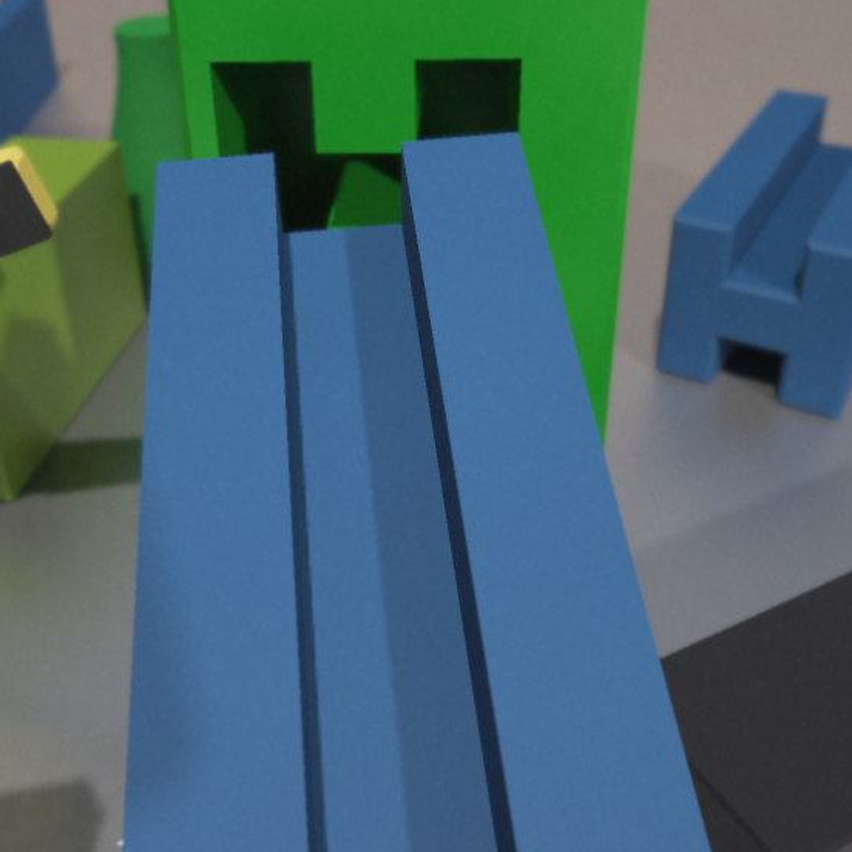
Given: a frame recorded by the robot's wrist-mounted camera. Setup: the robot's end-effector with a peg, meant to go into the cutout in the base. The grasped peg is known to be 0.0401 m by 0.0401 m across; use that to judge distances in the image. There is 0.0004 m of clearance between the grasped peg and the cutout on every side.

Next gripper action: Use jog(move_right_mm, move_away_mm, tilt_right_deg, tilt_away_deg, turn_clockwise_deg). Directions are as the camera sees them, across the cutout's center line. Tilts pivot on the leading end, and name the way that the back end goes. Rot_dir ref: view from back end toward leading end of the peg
jog(1.5, 0.2, -13, -17, 0)

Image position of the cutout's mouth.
(367, 202)

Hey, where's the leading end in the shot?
(343, 261)

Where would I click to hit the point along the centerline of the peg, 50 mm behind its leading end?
(382, 644)

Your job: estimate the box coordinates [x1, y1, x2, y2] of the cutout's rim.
[212, 59, 521, 329]

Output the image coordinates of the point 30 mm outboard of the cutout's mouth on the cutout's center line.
(345, 312)

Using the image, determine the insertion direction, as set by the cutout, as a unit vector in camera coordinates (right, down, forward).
[0.13, -0.50, 0.86]

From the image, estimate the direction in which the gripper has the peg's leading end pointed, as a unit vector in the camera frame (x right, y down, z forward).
[-0.06, -0.76, 0.65]

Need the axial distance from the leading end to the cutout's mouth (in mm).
18.4 mm

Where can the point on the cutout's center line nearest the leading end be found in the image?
(354, 265)

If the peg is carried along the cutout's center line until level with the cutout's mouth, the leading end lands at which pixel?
(357, 199)

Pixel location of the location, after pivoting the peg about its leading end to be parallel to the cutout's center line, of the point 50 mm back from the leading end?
(285, 534)
